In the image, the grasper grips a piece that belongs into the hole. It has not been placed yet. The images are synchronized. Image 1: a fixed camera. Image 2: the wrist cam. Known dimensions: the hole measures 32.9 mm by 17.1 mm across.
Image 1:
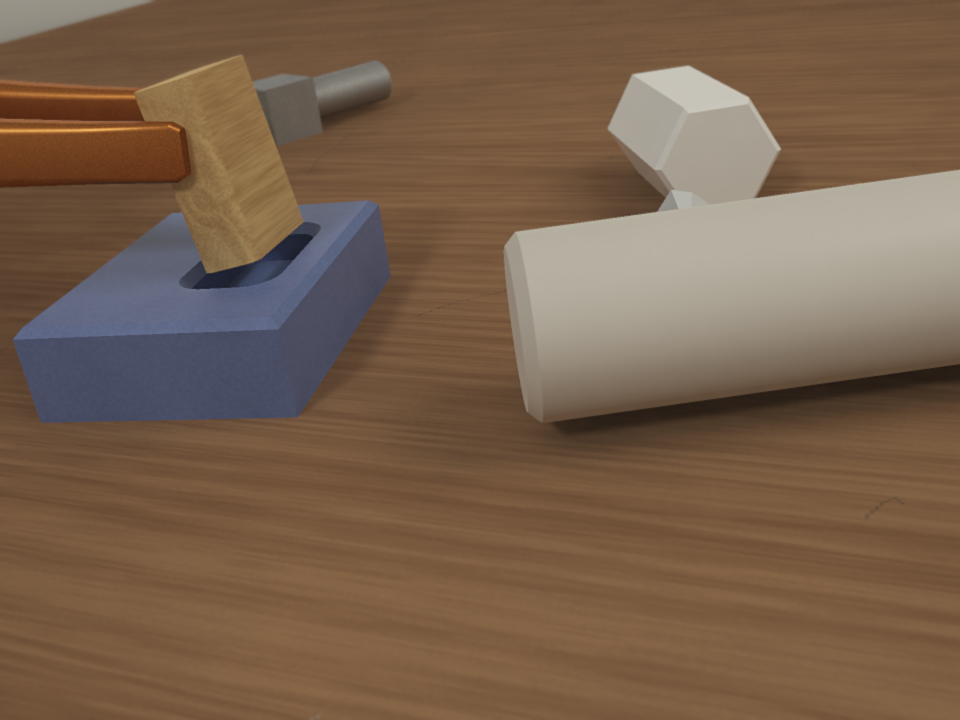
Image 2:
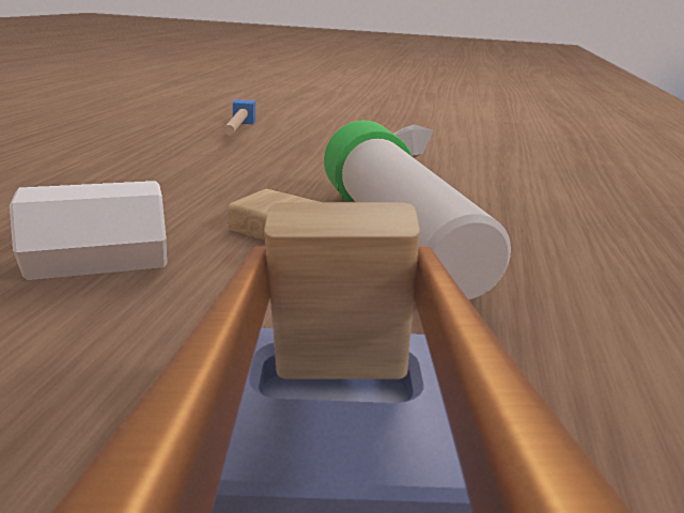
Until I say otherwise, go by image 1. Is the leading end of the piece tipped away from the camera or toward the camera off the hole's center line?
Toward
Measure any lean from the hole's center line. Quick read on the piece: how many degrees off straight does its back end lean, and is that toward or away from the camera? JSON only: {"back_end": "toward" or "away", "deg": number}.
{"back_end": "away", "deg": 7}
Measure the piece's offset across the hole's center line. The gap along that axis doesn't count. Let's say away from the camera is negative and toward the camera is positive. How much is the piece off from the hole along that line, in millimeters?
+2 mm
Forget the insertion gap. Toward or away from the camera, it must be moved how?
Away from the camera
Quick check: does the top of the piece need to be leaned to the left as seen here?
No.
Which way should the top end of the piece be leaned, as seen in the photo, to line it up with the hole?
Right
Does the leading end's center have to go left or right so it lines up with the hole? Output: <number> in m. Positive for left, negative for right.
0.001
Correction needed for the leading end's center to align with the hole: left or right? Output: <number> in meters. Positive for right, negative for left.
-0.001
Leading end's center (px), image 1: (257,246)
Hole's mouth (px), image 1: (253,253)
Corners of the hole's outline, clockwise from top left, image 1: (181,286), (243,228), (317,224), (264,282)
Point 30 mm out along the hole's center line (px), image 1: (220,107)
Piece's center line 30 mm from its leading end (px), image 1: (201,101)
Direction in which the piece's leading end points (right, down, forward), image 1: [0.29, 0.89, 0.34]
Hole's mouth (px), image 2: (336,369)
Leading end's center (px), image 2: (341,358)
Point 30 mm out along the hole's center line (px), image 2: (343,242)
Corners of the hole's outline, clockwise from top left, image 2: (265,345), (408,350), (416,397), (255,391)
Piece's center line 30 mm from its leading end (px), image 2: (341,244)
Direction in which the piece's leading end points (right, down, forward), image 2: [0.00, 0.82, 0.57]
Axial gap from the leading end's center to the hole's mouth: 0.002 m
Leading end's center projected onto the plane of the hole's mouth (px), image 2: (341,365)
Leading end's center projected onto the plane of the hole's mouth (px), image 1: (259,254)
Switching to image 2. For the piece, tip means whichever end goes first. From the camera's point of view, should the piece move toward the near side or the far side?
Toward the near side.
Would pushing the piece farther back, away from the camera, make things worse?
Yes
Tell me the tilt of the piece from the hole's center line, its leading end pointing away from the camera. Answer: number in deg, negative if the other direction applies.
11
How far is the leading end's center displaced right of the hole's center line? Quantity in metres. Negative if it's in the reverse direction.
0.001
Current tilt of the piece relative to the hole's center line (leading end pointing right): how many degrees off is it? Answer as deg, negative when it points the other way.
2
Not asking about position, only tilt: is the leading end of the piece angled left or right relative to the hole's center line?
Right
